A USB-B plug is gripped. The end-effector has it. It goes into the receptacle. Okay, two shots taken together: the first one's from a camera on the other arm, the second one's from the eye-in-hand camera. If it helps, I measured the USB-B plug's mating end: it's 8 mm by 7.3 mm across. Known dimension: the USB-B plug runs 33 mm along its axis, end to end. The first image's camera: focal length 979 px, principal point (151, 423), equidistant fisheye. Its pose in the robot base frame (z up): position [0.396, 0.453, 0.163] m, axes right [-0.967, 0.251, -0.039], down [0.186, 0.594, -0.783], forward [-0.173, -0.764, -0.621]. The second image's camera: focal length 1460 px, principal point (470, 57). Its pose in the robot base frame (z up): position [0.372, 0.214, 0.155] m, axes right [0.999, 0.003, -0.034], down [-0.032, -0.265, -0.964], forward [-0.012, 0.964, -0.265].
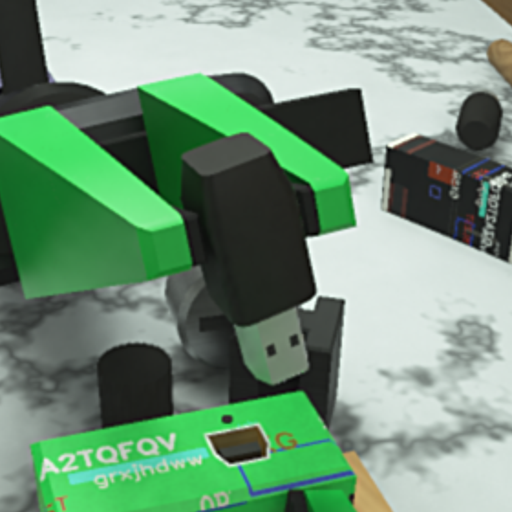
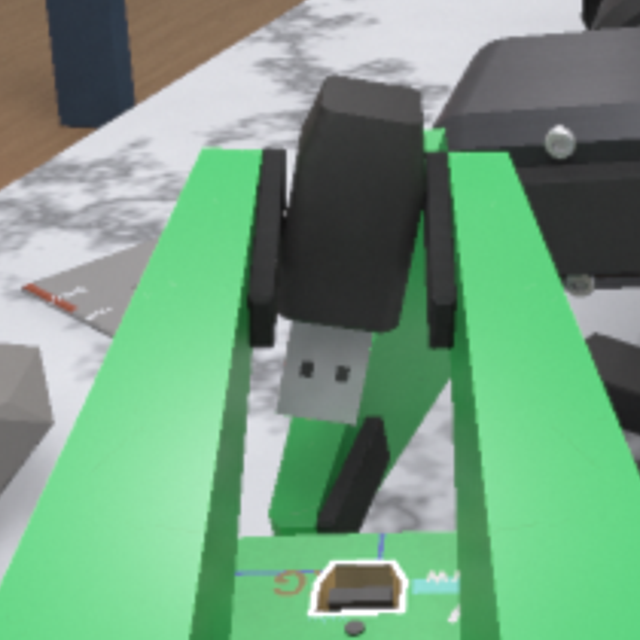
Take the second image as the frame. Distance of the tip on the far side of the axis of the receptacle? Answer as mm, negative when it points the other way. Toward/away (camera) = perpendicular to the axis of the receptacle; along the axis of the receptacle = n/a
6
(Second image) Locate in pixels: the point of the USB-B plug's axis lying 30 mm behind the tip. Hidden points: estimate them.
(367, 131)
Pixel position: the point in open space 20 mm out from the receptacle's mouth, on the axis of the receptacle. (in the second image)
(348, 409)
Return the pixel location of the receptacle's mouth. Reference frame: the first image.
(240, 445)
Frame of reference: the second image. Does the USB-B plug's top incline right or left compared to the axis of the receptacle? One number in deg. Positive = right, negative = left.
12
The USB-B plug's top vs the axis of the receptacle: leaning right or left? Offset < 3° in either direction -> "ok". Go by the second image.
right
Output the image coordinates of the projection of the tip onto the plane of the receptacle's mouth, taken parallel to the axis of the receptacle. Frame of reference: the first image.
(275, 463)
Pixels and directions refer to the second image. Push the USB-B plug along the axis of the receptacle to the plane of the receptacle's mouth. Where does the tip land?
(328, 555)
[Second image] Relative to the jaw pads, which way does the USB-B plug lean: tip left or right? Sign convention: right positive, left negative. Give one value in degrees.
-8
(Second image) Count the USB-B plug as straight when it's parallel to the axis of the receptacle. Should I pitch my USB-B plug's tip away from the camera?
No.
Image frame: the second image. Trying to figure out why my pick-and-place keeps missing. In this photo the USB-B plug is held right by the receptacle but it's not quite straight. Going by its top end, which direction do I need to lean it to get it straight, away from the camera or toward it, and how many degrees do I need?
Away from the camera, 5°
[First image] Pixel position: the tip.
(280, 366)
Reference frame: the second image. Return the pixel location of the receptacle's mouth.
(360, 587)
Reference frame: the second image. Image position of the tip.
(317, 400)
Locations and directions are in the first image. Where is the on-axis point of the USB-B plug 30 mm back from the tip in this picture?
(231, 176)
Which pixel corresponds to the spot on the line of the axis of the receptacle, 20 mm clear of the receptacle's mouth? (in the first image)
(242, 338)
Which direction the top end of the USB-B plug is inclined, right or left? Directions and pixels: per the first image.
It is inclined to the left.
